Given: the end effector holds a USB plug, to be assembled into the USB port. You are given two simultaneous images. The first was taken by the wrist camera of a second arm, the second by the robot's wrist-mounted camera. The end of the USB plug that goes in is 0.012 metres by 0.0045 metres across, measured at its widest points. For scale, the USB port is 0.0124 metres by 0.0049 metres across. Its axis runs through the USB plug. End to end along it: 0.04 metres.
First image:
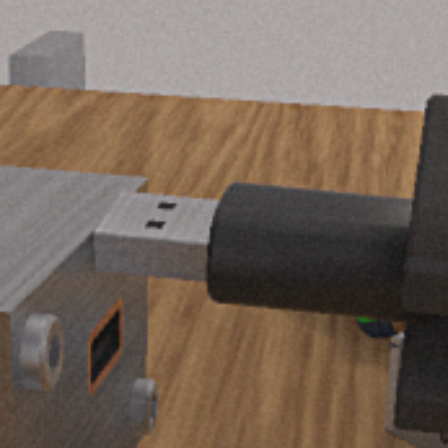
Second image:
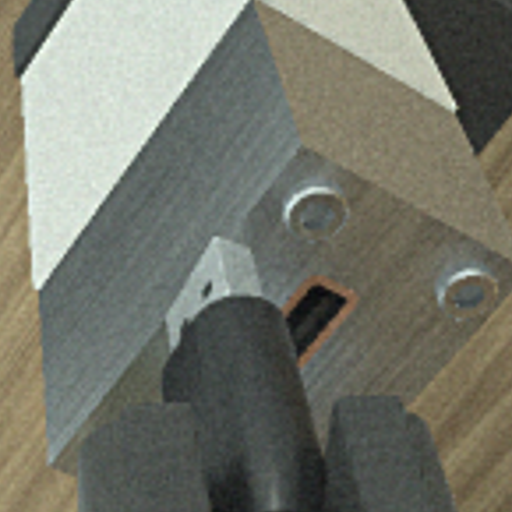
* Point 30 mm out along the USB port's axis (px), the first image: [381, 370]
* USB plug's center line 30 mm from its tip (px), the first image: [391, 258]
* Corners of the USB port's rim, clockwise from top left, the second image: [314, 281], [349, 299], [284, 375], [250, 359]
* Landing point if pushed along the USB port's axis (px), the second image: [207, 281]
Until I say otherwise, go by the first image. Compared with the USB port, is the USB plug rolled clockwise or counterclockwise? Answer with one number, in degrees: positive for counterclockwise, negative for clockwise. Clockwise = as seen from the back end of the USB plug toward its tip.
+7.0
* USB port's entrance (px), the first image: [105, 345]
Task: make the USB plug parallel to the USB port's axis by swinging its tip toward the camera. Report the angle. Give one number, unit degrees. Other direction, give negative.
-0.3
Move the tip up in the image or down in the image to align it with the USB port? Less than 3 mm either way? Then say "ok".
Down
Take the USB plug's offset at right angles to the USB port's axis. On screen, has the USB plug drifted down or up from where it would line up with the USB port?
Up
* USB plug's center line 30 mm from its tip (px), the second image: [248, 474]
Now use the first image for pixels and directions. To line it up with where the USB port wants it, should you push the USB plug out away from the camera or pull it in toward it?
Push out
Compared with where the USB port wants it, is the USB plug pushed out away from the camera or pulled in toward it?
Pulled in
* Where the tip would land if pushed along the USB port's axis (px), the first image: [106, 229]
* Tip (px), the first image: [107, 229]
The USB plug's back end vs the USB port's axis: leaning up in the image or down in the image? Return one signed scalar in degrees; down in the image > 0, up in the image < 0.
+0.8
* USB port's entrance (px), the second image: [299, 329]
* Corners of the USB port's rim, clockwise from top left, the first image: [119, 306], [119, 347], [90, 386], [90, 342]
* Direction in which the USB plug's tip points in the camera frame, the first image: [-0.99, -0.11, 0.07]
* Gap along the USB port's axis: 0.2 mm
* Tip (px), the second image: [207, 282]
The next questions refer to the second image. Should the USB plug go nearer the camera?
No
